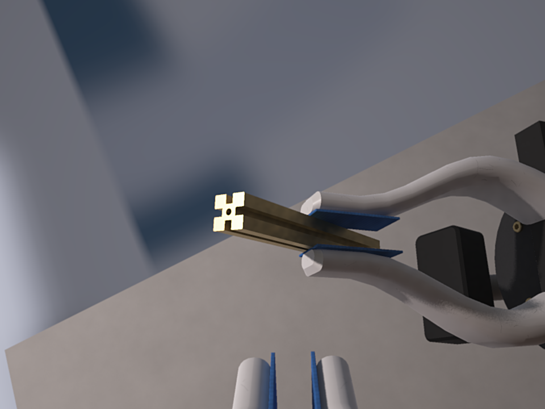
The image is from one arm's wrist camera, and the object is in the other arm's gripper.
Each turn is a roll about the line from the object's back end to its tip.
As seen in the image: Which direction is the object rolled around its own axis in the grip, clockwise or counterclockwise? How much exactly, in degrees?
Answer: 6° clockwise
